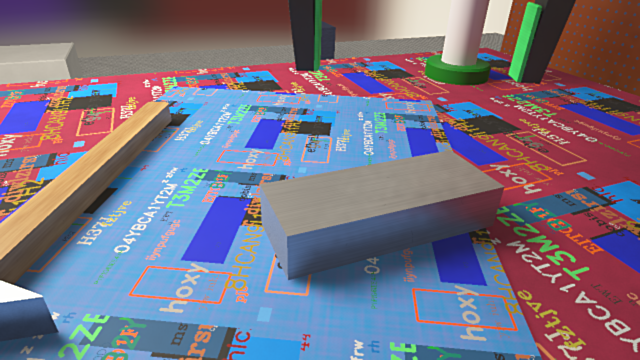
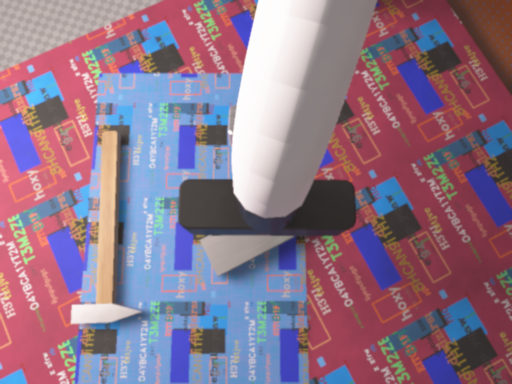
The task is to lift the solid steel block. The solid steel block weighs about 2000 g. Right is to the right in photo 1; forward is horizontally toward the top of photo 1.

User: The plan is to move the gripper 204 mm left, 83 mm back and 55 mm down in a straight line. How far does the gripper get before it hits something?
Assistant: All the way
